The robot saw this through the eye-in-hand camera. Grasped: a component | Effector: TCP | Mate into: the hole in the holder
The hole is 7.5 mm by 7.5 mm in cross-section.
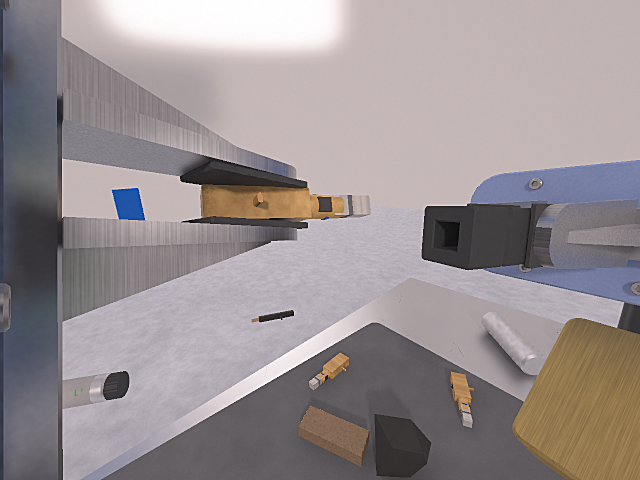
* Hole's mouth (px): [444, 235]
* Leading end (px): [364, 206]
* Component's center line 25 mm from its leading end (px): [300, 206]
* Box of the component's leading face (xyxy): [358, 195, 371, 217]
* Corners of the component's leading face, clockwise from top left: [358, 199], [369, 195], [371, 214], [360, 217]
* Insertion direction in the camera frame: [0.92, -0.03, 0.39]
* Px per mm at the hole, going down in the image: 3.7
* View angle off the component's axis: 53°
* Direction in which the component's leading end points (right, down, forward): [0.91, -0.05, 0.42]
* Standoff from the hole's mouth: 6 mm
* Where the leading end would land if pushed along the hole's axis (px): [378, 207]

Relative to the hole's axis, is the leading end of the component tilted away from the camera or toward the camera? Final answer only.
Away

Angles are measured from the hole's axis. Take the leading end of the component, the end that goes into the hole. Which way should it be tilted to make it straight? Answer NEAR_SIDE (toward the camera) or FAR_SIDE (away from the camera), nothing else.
NEAR_SIDE

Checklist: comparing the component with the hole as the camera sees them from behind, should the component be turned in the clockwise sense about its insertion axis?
Yes

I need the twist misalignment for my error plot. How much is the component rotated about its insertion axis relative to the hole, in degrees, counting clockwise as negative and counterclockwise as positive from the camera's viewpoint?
12°

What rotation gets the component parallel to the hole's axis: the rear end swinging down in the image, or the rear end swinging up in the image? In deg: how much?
1° up

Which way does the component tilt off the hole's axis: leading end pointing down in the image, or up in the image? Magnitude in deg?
1° up

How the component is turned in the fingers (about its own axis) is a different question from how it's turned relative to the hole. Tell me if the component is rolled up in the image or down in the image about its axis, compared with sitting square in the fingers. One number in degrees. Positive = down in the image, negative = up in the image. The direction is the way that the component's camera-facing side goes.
-4

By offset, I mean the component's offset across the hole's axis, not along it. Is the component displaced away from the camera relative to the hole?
Yes
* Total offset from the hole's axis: 30 mm
